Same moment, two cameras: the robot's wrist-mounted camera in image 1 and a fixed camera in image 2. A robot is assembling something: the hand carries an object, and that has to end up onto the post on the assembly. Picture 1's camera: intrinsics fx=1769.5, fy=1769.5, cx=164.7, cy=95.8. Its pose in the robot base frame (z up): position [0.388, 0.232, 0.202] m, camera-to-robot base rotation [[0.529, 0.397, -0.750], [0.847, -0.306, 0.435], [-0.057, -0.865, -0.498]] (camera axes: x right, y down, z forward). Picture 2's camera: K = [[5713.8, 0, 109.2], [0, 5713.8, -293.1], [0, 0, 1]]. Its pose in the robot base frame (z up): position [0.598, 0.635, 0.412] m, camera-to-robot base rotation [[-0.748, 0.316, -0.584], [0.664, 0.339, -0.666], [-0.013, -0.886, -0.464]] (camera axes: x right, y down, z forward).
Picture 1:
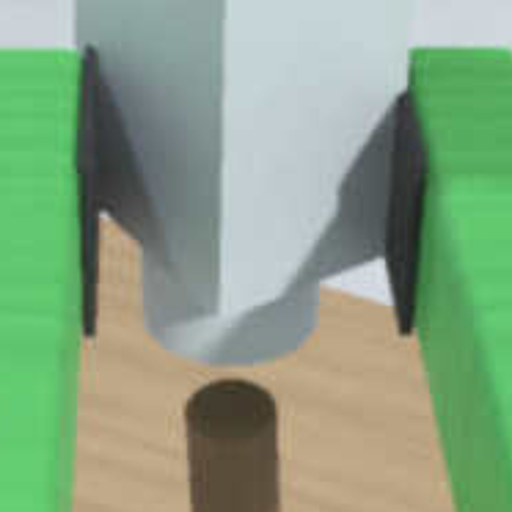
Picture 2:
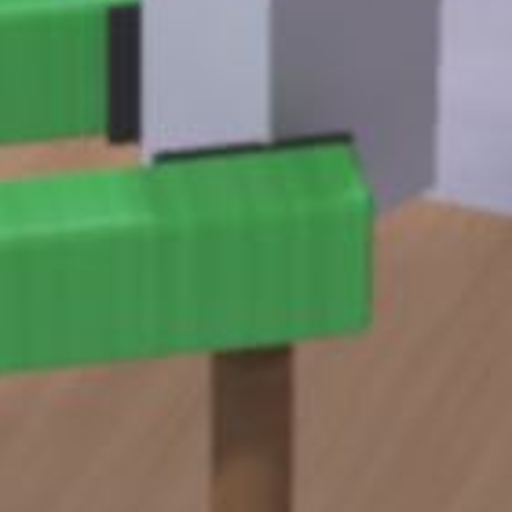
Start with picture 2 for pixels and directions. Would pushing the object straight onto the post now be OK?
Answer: No. Tilt the object's top 3° away from the camera, pivoting on its bottom. Shift the object 3.6 mm left. Then slide it straight on.
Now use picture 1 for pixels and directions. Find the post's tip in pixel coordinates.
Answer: [230, 402]
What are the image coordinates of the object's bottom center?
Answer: [229, 313]
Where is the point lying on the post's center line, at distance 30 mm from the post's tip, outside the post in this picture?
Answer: [216, 108]
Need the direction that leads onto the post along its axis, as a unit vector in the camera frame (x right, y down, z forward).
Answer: [0.06, 0.87, 0.50]
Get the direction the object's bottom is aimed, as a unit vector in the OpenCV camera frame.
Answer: [0.00, 0.87, 0.50]
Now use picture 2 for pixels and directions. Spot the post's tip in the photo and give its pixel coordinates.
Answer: [251, 338]
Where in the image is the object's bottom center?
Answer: [288, 275]
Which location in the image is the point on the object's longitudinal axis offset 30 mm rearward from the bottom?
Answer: [292, 17]
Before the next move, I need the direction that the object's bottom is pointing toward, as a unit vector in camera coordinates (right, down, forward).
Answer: [0.00, 0.86, 0.51]
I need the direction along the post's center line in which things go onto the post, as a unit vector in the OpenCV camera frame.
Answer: [0.01, 0.89, 0.46]
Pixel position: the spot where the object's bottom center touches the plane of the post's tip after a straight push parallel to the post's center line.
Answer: [288, 336]
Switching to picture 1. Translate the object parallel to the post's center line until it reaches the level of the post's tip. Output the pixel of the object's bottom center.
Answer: [232, 376]
